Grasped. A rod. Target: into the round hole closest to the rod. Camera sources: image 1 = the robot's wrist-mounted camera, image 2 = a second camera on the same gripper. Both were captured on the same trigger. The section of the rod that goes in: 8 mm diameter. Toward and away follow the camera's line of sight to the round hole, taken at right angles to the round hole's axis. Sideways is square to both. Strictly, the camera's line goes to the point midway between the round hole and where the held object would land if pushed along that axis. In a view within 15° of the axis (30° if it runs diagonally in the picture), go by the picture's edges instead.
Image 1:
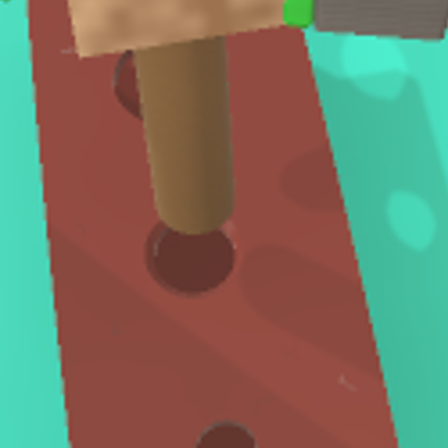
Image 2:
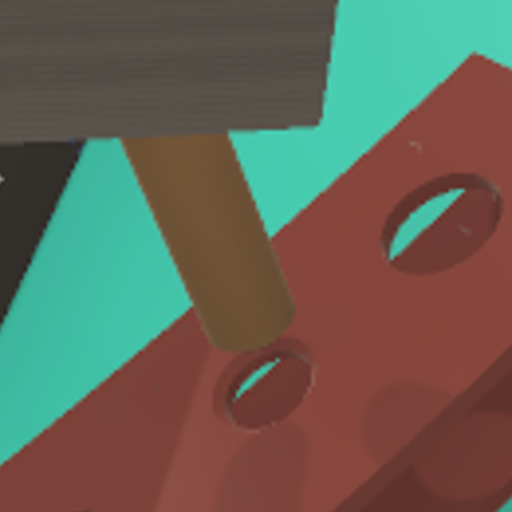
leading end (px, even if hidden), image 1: (195, 206)
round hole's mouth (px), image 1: (194, 252)
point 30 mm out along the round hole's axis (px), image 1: (178, 124)
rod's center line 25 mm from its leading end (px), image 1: (178, 38)
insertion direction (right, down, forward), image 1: [0.06, 0.60, 0.80]
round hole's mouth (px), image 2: (263, 383)
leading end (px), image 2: (253, 325)
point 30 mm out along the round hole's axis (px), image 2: (80, 157)
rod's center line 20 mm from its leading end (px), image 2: (175, 140)
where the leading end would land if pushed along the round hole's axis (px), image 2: (288, 369)
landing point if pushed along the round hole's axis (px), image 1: (198, 230)

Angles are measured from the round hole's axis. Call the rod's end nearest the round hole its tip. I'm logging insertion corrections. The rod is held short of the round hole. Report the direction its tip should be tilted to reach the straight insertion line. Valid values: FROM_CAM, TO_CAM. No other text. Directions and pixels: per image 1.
FROM_CAM

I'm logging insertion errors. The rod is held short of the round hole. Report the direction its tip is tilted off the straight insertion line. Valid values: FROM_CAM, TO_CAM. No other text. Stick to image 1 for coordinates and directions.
TO_CAM

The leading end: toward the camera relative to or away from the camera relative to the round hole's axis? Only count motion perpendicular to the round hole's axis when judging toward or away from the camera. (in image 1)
away
